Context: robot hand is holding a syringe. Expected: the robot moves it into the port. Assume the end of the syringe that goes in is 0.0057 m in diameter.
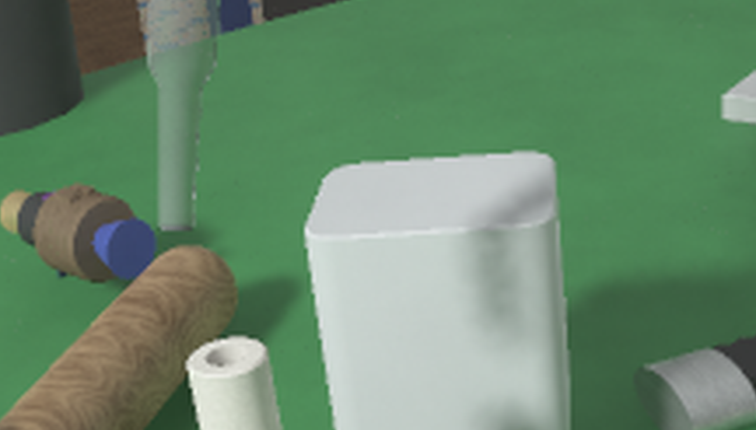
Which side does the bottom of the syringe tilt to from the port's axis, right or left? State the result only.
left

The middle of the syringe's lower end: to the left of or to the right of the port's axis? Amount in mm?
3.6 mm left

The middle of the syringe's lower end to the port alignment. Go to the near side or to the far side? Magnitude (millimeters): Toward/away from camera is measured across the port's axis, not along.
0.1 mm to the far side

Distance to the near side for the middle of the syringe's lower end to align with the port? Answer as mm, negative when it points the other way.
-0.1

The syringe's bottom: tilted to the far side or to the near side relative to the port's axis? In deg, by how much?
11.3 degrees to the near side

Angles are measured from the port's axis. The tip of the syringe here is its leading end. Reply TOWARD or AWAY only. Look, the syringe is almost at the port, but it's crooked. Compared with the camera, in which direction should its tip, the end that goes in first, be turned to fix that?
AWAY

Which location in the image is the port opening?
(226, 355)

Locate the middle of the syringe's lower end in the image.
(175, 228)

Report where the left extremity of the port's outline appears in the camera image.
(205, 359)

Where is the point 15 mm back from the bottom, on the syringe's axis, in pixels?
(179, 114)

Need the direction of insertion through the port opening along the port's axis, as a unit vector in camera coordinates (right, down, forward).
[0.09, 0.89, 0.45]

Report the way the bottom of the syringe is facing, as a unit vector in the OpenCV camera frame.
[-0.07, 0.97, 0.23]

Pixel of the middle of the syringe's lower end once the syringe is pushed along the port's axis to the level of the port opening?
(201, 360)
